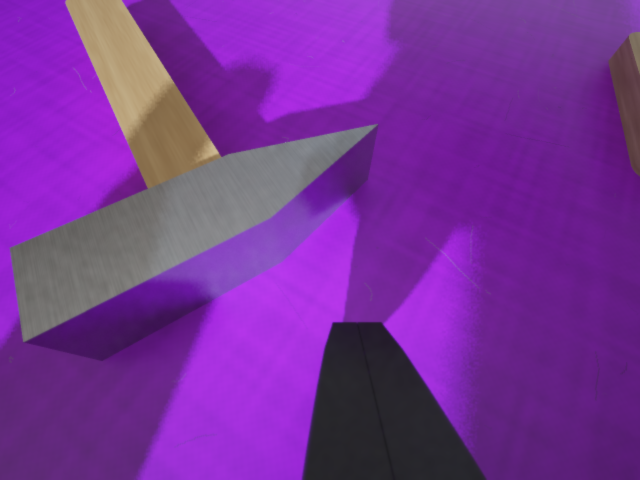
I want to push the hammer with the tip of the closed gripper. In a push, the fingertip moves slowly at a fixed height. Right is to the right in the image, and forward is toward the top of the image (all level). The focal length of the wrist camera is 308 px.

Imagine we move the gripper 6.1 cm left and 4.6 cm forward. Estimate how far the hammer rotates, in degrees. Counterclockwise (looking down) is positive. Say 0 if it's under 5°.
0

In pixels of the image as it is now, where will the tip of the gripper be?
[186, 214]

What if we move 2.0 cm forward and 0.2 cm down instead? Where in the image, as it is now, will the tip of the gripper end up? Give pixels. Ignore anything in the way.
[351, 282]
